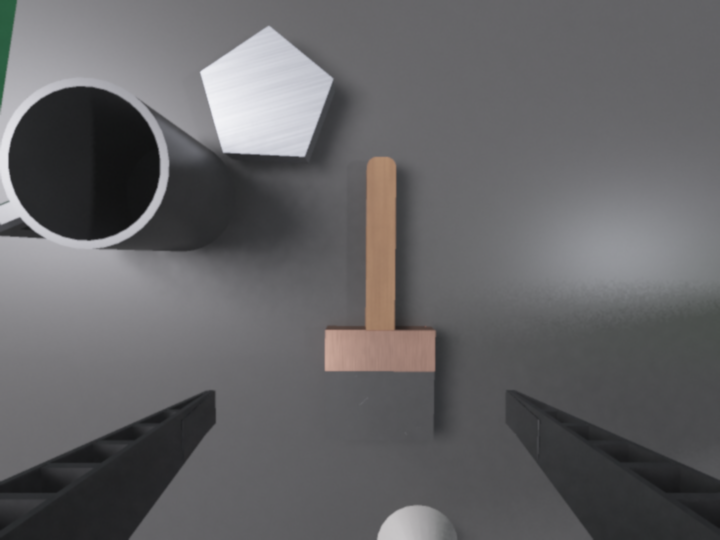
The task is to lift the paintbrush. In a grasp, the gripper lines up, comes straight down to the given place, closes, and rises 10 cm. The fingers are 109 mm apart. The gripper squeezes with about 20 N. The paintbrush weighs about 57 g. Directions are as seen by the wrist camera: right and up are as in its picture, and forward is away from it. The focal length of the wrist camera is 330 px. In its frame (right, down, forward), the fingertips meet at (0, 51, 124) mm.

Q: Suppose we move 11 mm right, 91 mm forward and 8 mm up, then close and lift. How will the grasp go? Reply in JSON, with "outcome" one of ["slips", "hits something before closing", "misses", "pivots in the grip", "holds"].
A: {"outcome": "holds"}

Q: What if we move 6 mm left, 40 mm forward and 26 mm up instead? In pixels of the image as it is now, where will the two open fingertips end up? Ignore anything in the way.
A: (239, 321) and (457, 321)

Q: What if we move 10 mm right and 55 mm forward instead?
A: (277, 364) and (478, 364)

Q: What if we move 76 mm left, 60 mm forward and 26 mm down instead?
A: (126, 408) and (322, 408)

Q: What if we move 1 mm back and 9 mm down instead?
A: (215, 431) and (506, 431)

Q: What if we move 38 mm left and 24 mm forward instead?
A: (154, 384) and (397, 384)

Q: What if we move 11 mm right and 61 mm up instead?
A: (245, 244) and (534, 243)

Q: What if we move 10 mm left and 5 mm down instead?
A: (190, 420) and (479, 419)
